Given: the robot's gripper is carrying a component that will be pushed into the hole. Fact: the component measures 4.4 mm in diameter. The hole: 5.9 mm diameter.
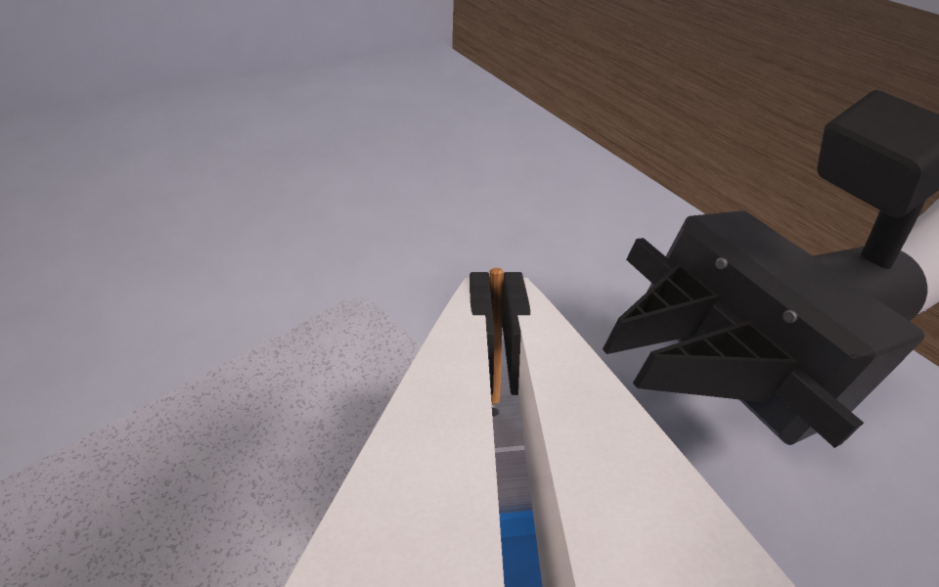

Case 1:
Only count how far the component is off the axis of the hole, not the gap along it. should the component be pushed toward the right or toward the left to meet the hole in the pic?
toward the left
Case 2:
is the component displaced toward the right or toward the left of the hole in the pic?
toward the right
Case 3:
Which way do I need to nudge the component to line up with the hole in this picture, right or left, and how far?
Left, 1 mm
